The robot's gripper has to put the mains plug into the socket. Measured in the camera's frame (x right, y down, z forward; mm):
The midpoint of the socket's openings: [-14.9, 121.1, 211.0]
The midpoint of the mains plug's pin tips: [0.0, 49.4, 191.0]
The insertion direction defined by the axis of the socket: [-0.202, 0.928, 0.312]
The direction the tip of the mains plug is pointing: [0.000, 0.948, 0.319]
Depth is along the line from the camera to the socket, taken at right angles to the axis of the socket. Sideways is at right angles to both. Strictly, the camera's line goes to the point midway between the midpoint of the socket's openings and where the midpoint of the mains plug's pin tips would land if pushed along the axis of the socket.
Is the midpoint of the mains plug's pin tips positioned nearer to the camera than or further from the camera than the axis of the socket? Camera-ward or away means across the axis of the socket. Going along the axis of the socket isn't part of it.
further
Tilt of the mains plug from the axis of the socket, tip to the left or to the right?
right
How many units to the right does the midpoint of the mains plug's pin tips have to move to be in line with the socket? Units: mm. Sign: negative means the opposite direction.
0.9
